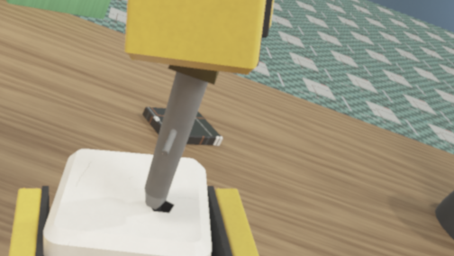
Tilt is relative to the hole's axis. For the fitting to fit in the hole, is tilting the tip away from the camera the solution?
No
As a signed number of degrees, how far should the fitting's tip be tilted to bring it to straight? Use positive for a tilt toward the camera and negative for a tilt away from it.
+15°
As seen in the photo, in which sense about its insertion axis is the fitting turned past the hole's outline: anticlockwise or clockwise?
clockwise
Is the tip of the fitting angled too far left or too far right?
Too far left
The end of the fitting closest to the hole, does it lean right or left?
It leans left.
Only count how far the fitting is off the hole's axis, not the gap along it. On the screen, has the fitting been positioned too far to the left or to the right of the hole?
It has been positioned too far to the left.
